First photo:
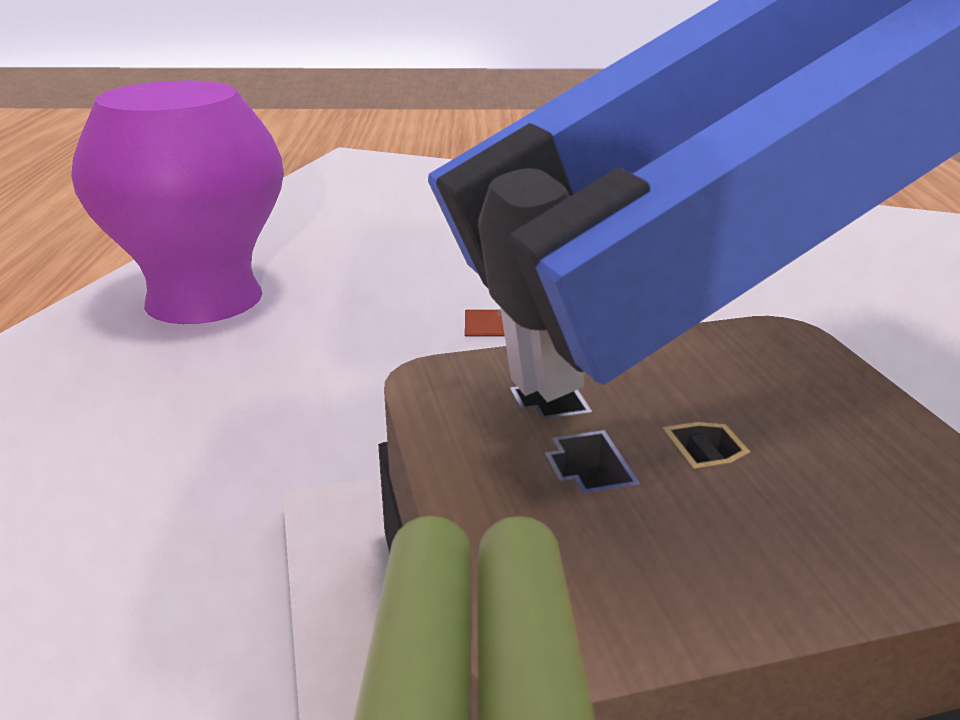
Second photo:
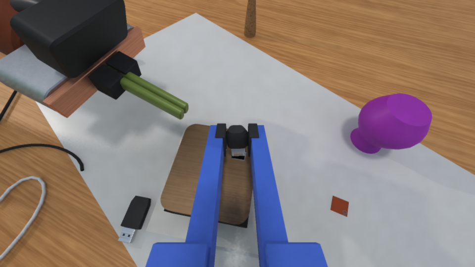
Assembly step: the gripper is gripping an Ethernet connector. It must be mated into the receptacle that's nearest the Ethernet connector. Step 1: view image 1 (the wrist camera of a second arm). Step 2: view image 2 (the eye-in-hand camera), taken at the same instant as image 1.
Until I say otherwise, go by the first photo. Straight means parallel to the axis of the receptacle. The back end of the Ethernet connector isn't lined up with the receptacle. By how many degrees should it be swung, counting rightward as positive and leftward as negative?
+7.3°
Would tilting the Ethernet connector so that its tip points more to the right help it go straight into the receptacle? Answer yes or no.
no
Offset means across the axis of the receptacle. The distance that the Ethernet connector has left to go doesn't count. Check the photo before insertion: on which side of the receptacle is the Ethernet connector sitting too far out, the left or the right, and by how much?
The left, 1 mm
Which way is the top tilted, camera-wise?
Toward the camera.
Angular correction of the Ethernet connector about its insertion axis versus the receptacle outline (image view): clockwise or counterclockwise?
clockwise
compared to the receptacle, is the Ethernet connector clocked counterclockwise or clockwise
counterclockwise
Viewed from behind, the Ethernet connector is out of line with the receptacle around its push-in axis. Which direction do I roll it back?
Clockwise
